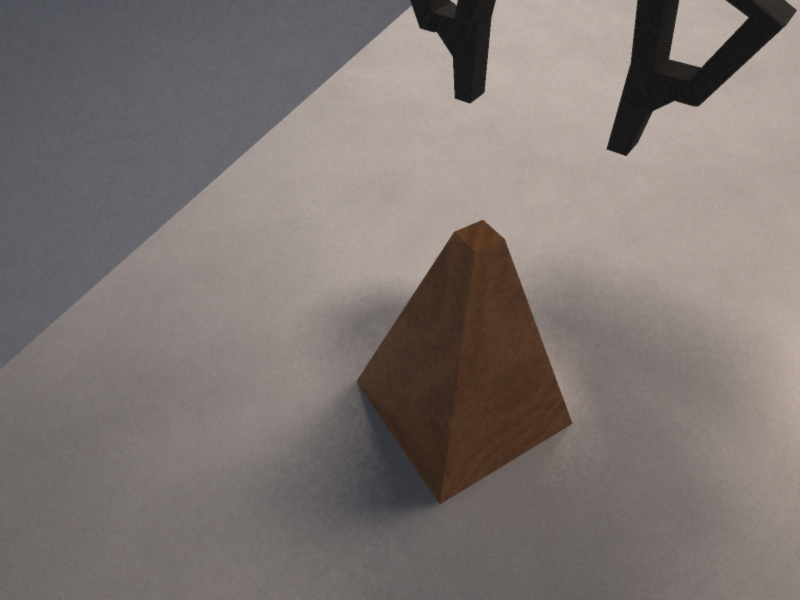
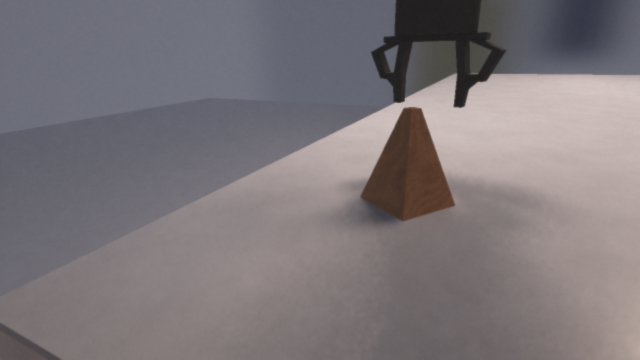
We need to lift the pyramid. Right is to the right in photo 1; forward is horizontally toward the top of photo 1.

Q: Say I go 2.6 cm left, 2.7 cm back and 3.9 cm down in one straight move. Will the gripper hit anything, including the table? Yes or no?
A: No
